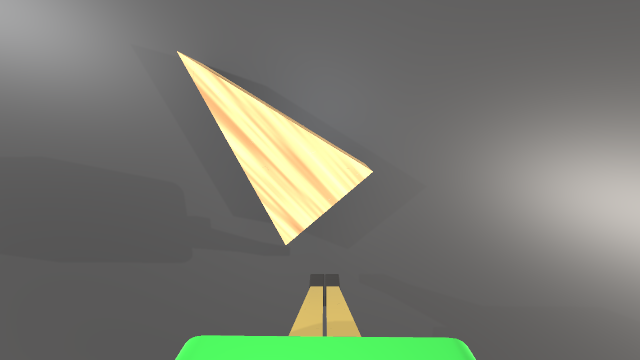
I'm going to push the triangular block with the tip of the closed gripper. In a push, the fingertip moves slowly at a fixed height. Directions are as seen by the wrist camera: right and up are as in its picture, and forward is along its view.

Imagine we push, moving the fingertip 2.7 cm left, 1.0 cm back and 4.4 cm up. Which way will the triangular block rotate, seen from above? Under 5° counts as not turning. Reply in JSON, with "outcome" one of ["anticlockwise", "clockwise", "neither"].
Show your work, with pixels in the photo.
The push goes from [324, 278] to [282, 215].
In the photo, it goes mostly up.
The center of mass is at [285, 158].
The push's line passes left of the center of mass.
Pushing up, left of the center of mass, turns it clockwise.
Answer: {"outcome": "clockwise"}

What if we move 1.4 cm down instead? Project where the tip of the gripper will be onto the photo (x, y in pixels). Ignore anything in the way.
[324, 299]

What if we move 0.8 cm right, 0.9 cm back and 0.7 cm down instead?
[337, 295]

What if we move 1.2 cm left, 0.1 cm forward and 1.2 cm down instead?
[307, 296]

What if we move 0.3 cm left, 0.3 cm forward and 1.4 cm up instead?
[320, 256]

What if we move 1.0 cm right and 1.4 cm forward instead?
[337, 270]
